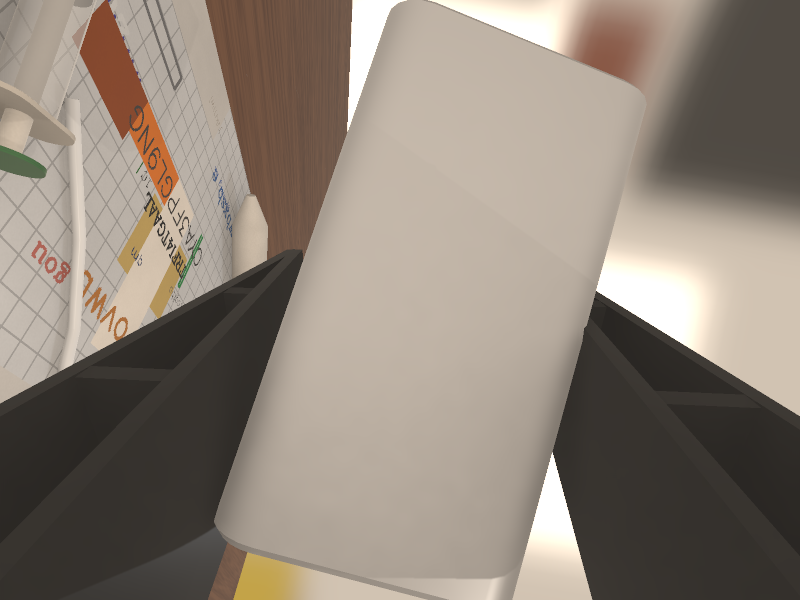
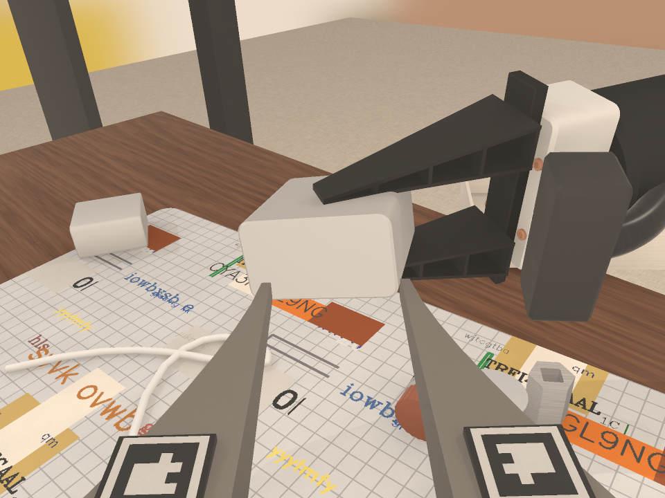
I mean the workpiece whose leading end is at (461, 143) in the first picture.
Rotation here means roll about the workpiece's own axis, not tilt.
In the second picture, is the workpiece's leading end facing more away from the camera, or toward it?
toward
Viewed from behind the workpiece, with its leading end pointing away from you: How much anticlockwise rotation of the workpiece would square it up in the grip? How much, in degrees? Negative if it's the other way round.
10
